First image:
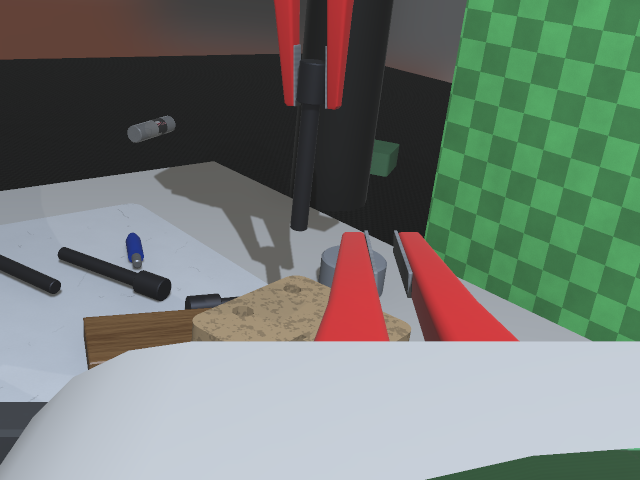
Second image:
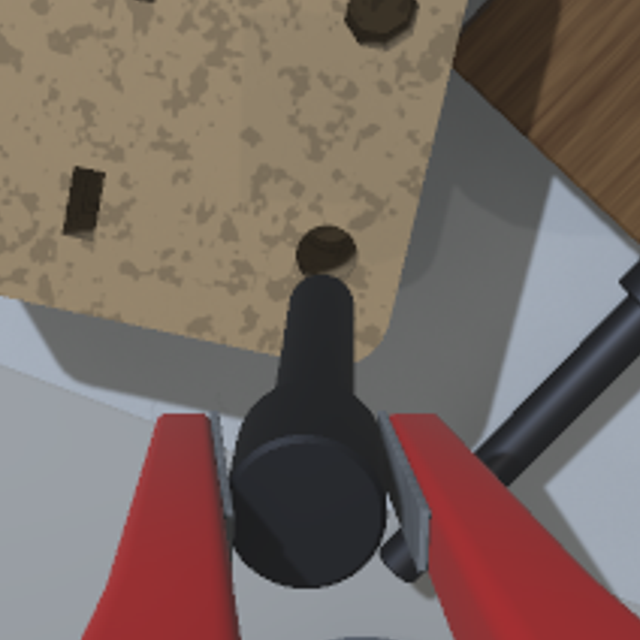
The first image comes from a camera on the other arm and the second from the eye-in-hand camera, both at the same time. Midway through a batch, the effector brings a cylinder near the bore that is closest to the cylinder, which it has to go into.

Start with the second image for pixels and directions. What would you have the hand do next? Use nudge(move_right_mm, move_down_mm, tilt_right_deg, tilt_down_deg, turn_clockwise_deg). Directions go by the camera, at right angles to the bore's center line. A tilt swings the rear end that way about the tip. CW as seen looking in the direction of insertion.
nudge(0.0, 0.0, 0, 0, 0)
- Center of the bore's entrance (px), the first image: [292, 289]
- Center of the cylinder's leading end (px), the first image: [298, 228]
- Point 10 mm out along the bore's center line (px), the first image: [294, 269]
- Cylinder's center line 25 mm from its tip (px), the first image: [304, 175]
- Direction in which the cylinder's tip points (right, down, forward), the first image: [-0.10, 0.92, 0.37]
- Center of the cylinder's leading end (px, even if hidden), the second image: [321, 305]
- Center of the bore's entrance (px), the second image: [326, 255]
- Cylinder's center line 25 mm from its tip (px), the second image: [317, 357]
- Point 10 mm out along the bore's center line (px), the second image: [325, 270]
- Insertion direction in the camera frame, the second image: [0.13, -0.29, 0.95]
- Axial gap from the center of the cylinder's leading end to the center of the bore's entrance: 30.7 mm
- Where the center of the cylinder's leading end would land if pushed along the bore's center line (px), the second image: [326, 255]
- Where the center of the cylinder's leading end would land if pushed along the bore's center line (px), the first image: [292, 289]
